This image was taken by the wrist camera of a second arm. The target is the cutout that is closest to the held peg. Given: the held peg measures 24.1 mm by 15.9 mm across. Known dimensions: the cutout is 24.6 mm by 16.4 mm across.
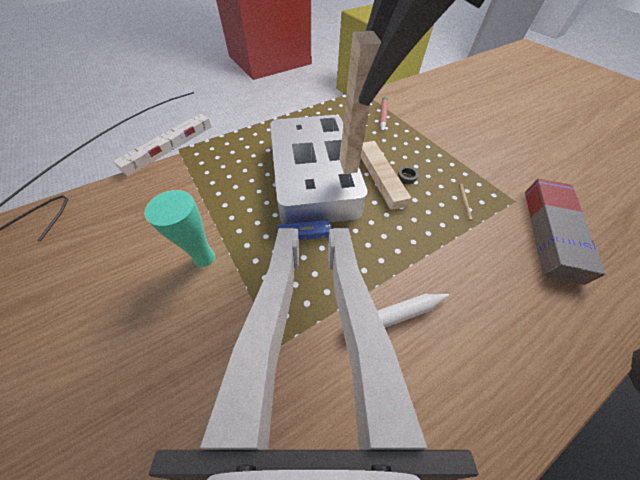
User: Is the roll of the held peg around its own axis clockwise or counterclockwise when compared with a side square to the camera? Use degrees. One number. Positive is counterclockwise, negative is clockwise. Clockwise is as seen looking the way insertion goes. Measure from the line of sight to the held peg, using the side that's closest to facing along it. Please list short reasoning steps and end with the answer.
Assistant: Across its bottom, its midline runs from (341, 166) to (355, 165)
Square to the camera, that would run from (341, 165) to (355, 167)
So it's rolled about 18° counterclockwise
Final answer: +18

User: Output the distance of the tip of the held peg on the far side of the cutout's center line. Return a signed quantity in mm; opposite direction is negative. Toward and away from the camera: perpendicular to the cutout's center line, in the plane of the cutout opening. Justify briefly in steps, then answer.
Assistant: Bottom at (348, 166), cutout at (346, 180)
Gap along the axis ≈ 21.0 mm
Pushed straight in, it lands at (346, 180)
Its miss has a component of 0.0 px to the near side
Scale that way ≈ 0.59 px/mm
Offset = 0.0 / 0.59 = 0.0 mm
Final answer: 0.0

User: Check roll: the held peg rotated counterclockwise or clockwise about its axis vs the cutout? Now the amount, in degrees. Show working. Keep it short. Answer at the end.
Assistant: Across its bottom, its midline runs from (341, 166) to (355, 165)
Matched to the cutout, that would run from (341, 166) to (355, 165)
So it's rolled about 0°
Final answer: 0 deg
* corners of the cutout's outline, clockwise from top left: (337, 173), (351, 172), (355, 187), (341, 188)
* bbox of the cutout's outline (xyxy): [337, 172, 355, 188]
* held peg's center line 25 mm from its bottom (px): (351, 146)
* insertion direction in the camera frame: [0.00, 0.56, 0.83]
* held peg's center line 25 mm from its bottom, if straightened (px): (351, 146)
